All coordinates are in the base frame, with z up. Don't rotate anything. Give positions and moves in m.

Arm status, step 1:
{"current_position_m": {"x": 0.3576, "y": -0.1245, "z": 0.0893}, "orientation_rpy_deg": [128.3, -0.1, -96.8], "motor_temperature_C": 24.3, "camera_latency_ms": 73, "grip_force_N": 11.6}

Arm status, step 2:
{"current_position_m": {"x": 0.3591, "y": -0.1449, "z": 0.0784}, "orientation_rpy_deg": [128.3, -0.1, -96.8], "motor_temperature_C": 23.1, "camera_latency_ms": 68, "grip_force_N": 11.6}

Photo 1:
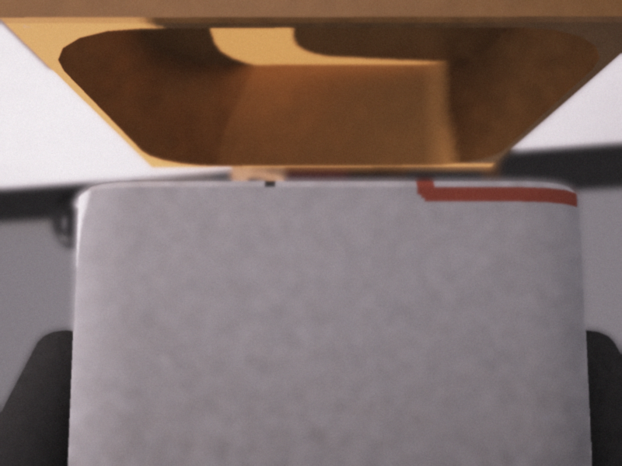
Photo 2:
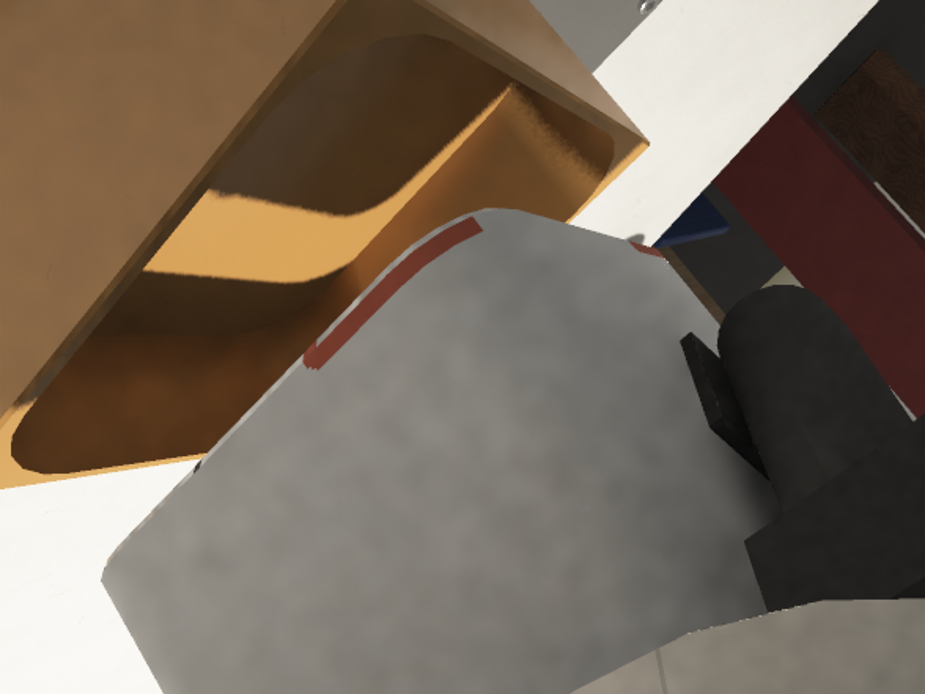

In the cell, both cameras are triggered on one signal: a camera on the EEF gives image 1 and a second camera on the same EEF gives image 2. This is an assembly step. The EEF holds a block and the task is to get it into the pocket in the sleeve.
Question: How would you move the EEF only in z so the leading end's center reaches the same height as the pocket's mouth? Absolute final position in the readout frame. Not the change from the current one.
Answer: {"x": 0.3591, "y": -0.1449, "z": 0.0638}
